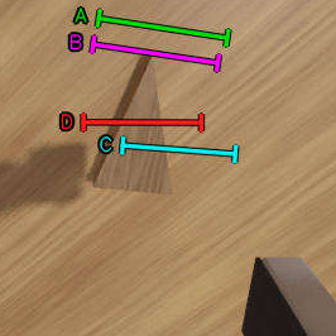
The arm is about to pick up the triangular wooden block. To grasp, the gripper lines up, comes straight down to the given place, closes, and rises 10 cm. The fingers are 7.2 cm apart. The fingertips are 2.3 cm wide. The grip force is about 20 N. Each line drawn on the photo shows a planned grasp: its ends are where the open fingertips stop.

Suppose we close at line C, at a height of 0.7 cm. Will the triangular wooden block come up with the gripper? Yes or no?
No
